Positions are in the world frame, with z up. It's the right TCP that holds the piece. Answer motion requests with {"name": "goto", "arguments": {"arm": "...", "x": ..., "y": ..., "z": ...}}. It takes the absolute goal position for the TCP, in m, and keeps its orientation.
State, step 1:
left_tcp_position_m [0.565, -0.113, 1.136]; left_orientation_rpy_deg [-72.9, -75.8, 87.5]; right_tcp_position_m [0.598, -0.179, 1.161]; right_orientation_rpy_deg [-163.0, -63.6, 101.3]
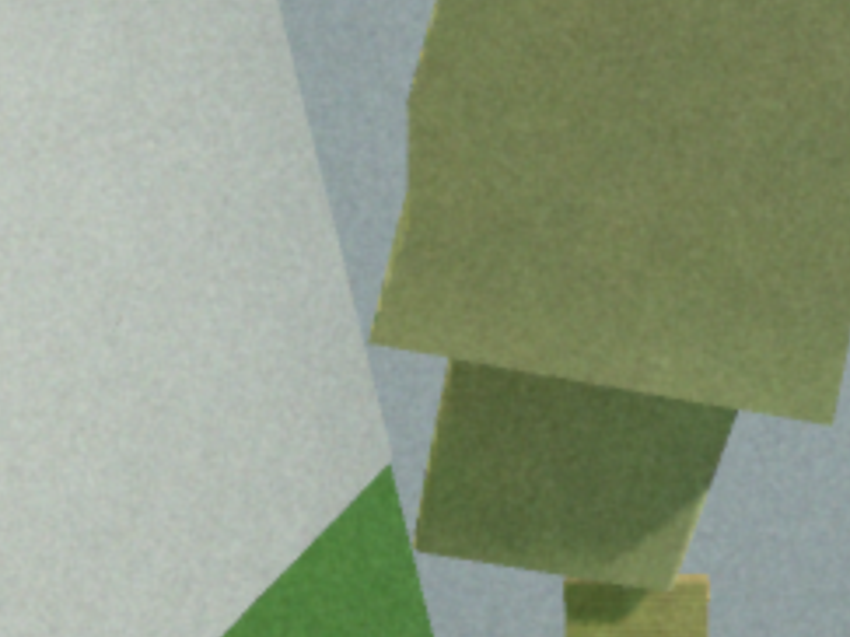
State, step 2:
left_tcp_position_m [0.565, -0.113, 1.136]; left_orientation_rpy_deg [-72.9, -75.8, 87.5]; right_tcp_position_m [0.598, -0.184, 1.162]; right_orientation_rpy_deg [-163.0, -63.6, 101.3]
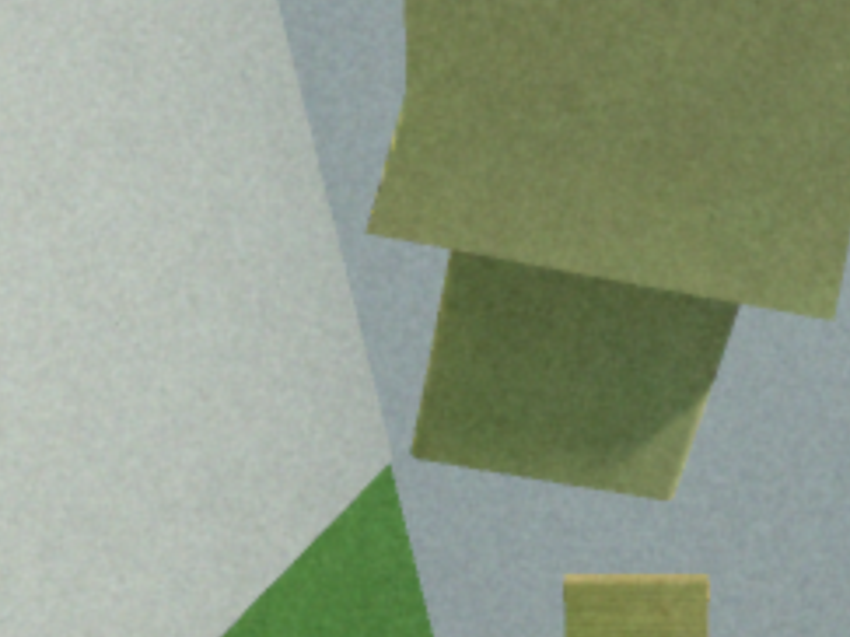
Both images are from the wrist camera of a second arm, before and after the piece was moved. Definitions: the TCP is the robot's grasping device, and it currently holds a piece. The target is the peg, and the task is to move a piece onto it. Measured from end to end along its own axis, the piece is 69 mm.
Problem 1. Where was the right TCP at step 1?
[0.598, -0.179, 1.161]
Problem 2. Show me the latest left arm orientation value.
[-72.9, -75.8, 87.5]
